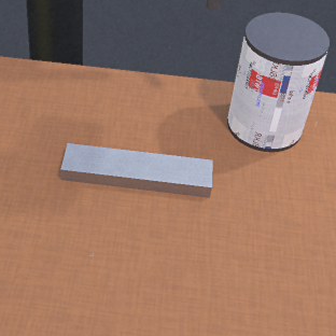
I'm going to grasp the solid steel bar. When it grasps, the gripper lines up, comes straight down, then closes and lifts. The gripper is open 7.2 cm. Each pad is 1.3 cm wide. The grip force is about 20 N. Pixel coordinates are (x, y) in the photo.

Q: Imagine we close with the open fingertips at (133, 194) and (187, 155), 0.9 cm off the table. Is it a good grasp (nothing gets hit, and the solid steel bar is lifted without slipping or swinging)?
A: No.
